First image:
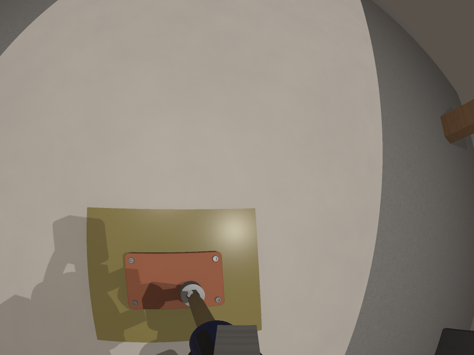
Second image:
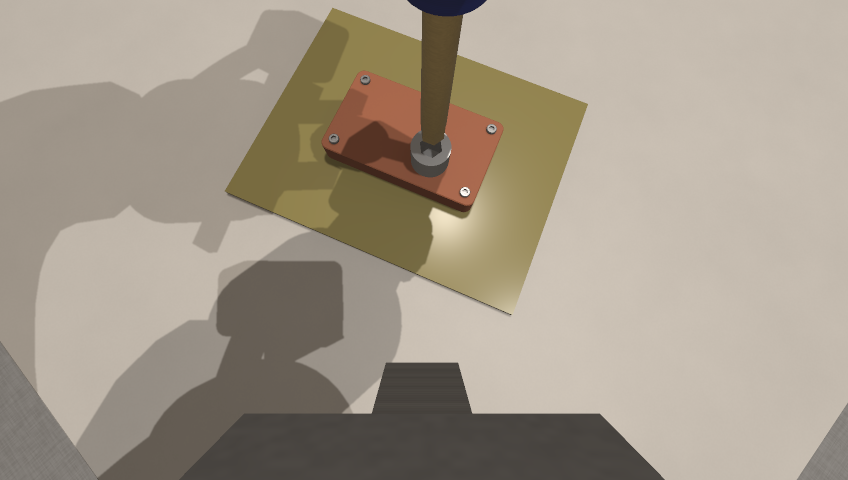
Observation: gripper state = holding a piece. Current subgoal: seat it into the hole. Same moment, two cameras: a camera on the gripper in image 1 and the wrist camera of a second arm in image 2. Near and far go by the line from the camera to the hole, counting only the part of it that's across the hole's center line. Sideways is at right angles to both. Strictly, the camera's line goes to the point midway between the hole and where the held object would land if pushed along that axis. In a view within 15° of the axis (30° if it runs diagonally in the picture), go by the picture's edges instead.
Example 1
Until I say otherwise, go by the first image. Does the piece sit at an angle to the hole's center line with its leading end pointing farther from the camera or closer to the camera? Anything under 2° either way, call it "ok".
ok

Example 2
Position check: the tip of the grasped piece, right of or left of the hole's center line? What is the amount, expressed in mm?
0 mm

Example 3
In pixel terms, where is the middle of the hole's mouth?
x=192, y=295

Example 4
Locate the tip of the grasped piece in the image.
x=194, y=299

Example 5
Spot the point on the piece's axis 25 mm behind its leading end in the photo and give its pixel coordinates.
x=200, y=311

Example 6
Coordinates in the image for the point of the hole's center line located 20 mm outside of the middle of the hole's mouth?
x=196, y=303

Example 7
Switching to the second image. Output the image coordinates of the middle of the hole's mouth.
x=430, y=146

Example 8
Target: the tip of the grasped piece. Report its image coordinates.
x=432, y=135

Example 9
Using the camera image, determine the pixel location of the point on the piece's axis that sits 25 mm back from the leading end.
x=435, y=97

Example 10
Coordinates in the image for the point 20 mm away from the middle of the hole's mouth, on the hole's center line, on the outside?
x=433, y=121

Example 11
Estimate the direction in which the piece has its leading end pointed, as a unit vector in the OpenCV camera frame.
[-0.01, 0.23, 0.97]

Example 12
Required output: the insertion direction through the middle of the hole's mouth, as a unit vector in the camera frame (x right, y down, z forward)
[-0.02, 0.22, 0.97]

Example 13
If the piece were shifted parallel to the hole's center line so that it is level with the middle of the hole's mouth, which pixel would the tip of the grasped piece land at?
x=431, y=147

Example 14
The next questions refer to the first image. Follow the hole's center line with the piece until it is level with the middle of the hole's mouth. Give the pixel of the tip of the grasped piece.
x=193, y=295

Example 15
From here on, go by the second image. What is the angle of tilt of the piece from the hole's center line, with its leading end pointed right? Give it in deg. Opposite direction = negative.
0
